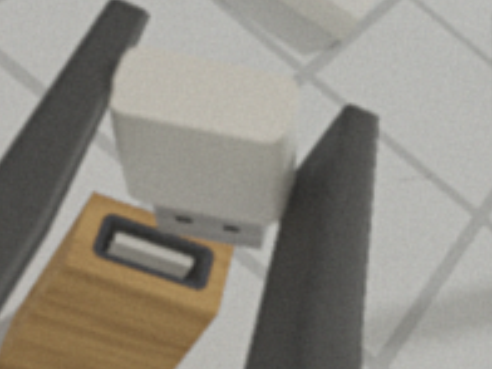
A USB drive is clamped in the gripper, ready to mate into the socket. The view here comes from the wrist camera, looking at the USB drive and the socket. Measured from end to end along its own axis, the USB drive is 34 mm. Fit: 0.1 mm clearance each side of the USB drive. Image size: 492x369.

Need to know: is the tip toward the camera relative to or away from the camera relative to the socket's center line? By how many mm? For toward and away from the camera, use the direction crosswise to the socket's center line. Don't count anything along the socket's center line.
1.6 mm toward
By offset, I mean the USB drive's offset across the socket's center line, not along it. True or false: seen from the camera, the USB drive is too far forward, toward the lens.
True
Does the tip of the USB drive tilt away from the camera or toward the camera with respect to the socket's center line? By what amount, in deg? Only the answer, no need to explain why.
27° away
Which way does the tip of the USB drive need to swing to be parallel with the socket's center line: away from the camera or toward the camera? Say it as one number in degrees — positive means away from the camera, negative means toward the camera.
-27
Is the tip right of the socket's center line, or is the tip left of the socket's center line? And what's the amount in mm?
3.8 mm right
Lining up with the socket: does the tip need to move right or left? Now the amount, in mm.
3.8 mm left
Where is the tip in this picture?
[215, 223]
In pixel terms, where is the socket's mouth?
[155, 252]
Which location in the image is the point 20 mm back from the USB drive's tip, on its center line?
[210, 154]
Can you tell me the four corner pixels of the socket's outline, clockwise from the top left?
[111, 219], [207, 253], [199, 284], [100, 250]
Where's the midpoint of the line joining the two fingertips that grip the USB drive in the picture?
[223, 102]
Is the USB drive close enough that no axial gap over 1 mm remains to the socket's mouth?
no
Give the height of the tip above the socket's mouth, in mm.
11.1
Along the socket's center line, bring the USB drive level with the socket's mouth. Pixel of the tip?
[175, 277]
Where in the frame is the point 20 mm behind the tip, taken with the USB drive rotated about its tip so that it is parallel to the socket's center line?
[294, 115]
